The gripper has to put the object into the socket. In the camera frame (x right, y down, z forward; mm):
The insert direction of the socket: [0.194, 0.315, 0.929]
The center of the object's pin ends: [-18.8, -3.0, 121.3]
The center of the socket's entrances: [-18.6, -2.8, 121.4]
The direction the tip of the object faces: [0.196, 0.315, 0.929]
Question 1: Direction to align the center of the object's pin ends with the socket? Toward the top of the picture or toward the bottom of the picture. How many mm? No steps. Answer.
0.1 mm down
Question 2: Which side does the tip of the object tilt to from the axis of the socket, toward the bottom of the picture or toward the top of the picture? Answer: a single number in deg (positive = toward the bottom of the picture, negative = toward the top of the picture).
0.0
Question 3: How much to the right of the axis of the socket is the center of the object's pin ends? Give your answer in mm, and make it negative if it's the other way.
-0.2
